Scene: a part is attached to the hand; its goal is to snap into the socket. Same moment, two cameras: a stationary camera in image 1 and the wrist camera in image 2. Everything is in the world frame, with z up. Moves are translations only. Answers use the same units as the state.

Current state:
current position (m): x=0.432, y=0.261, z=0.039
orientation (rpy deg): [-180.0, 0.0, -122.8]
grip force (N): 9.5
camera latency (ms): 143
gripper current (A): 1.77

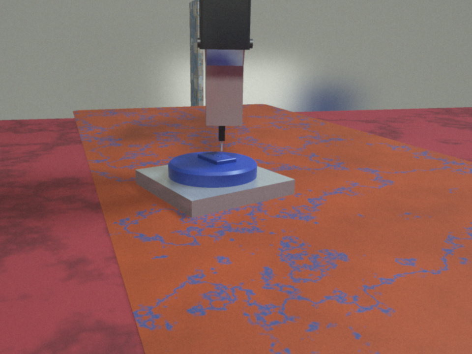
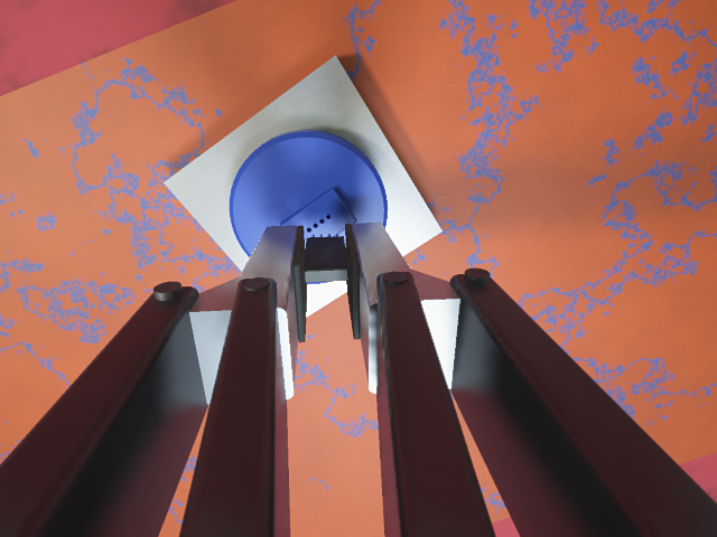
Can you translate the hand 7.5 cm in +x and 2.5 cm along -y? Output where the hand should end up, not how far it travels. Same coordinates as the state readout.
x=0.507, y=0.236, z=0.039
